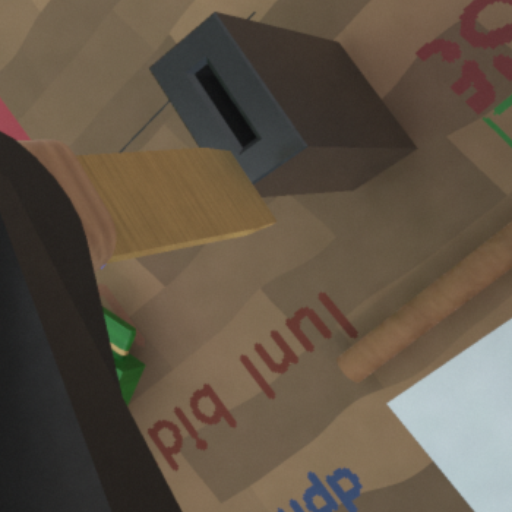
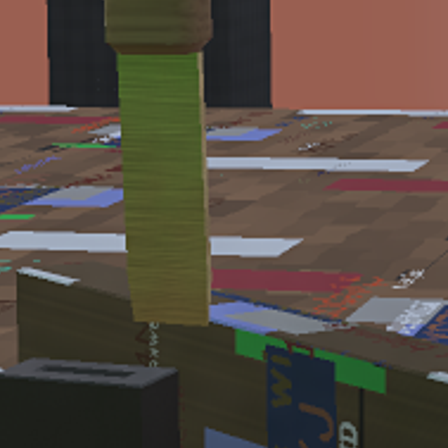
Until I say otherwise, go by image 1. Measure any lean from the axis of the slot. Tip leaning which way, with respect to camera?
Toward the camera.
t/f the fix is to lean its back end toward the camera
true
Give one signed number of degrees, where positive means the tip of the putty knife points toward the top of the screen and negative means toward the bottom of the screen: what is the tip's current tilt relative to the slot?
2
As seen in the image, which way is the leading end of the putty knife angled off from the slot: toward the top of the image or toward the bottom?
top
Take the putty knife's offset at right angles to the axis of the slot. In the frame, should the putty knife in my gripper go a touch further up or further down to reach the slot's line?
up
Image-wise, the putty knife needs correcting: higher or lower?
Higher
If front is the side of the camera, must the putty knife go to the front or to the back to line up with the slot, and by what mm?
To the back, 9.6 mm.
